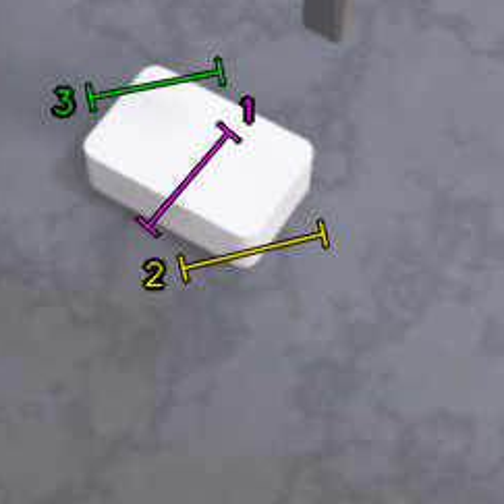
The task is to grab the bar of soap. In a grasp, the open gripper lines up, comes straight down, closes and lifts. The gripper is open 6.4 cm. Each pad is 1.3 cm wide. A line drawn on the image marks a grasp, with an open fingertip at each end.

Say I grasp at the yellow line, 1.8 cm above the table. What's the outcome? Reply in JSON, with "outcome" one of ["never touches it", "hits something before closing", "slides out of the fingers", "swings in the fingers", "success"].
{"outcome": "slides out of the fingers"}
